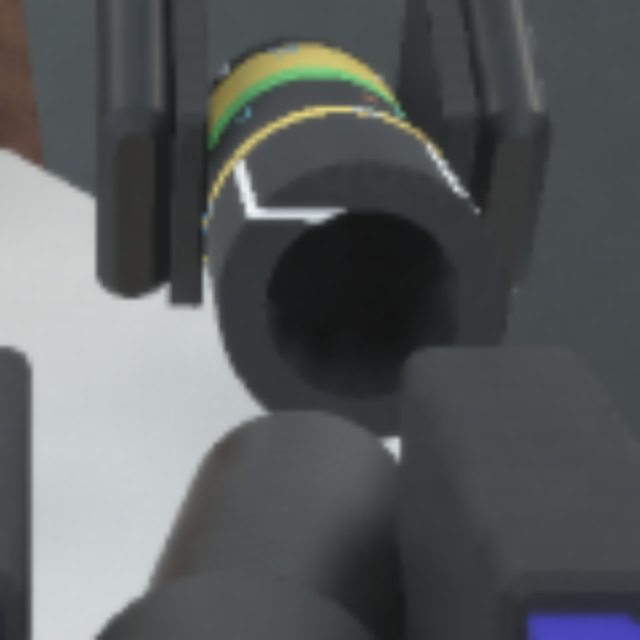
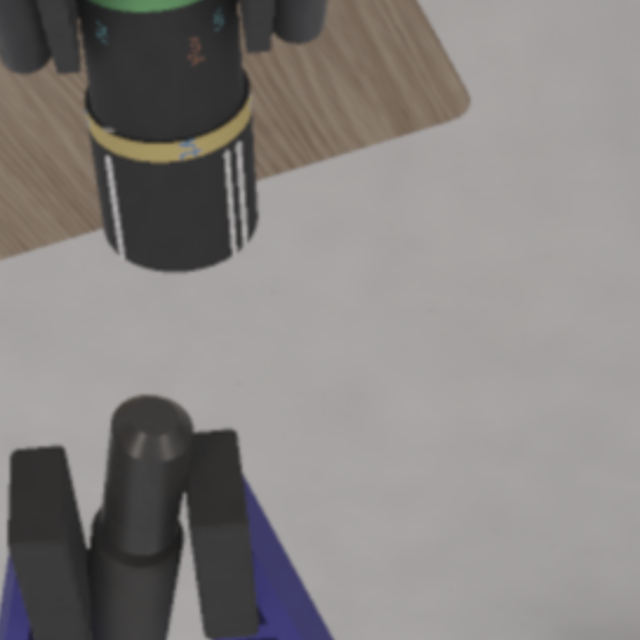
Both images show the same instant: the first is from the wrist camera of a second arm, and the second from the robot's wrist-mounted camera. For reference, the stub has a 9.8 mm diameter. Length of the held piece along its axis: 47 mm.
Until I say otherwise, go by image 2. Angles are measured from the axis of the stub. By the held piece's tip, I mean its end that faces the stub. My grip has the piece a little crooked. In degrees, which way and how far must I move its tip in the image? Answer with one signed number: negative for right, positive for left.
10°
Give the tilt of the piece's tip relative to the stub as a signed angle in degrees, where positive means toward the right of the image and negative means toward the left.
+10°
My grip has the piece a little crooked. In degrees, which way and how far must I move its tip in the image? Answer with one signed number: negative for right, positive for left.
10°
